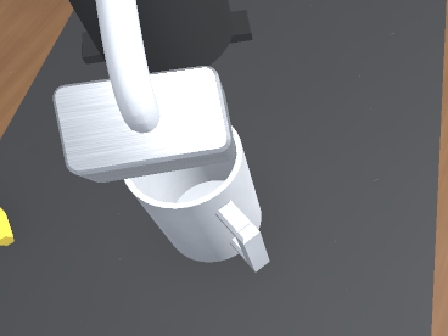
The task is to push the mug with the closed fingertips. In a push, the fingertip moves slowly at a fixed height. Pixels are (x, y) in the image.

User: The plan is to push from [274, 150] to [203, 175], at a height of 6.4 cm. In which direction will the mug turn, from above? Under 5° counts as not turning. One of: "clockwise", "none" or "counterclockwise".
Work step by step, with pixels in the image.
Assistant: In the image, it goes mostly left.
The center of mass is at [208, 201]. Projected to the push's height, it's at [195, 177].
The push's line passes through the center of mass.
Pushing left, through the center of mass, slides it with almost no turn.
Answer: none
